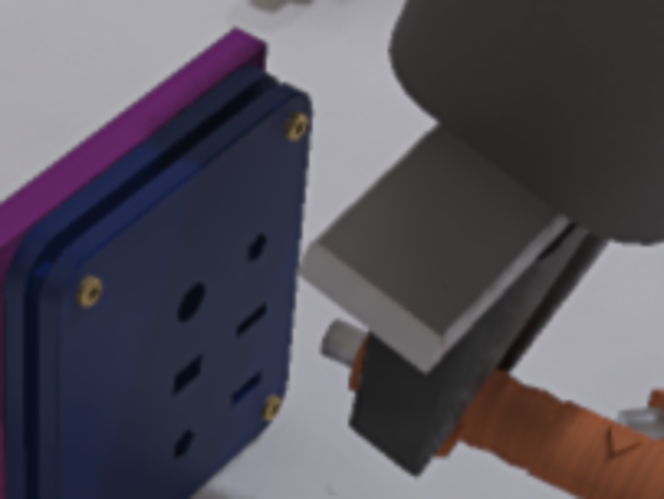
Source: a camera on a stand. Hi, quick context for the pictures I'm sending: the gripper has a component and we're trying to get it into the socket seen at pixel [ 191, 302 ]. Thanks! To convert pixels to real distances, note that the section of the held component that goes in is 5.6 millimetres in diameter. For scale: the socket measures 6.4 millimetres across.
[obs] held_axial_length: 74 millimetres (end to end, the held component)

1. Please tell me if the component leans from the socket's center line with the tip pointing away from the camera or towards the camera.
Towards
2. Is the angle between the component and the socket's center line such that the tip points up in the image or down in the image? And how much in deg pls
Down, 4°
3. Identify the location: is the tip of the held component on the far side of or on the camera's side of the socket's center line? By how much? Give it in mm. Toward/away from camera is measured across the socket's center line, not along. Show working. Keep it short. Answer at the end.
Tip at [329, 336], socket at [191, 302]
Gap along the axis ≈ 19.9 mm
Pushed straight in, it lands at [215, 273]
Its miss has a component of 7.2 px away from the camera
Scale that way ≈ 3.04 px/mm
Offset = 7.2 / 3.04 = 2.4 mm
=> Far side, 2.4 mm
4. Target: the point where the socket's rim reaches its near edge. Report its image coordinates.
[182, 297]
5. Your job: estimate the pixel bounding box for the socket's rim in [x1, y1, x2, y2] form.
[177, 282, 205, 322]
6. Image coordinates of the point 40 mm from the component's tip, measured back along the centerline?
[591, 457]
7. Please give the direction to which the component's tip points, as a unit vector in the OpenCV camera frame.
[-0.86, -0.41, 0.31]
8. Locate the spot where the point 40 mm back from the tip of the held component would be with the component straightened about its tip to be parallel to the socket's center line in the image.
[573, 471]
